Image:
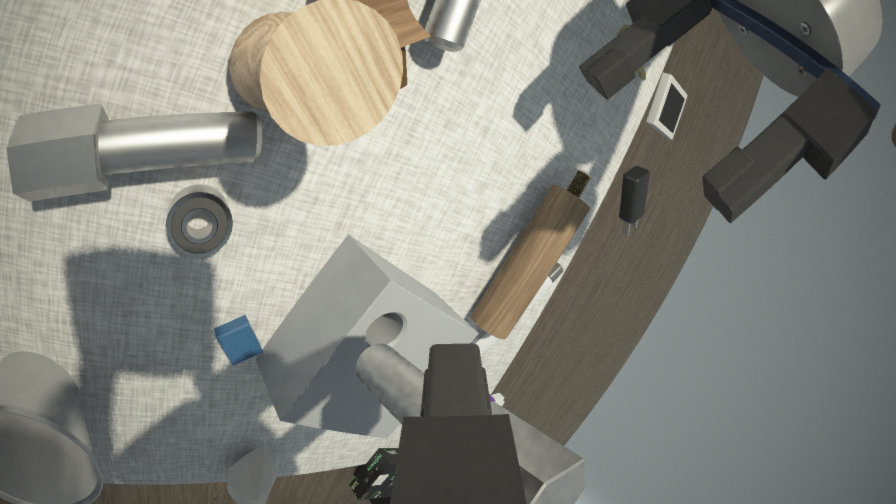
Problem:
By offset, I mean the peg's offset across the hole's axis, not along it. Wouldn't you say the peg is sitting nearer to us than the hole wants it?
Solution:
Yes
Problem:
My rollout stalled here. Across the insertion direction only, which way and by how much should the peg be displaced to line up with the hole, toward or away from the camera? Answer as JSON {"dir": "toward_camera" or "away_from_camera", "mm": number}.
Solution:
{"dir": "away_from_camera", "mm": 6.2}
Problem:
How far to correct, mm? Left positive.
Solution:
-10.5 mm
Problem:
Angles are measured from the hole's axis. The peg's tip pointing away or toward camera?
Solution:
away
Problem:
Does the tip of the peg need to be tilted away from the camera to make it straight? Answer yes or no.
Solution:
no
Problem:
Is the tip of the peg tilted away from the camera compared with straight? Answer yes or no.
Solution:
yes
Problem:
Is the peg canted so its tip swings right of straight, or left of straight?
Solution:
Left
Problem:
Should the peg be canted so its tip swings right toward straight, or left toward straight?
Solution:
Right
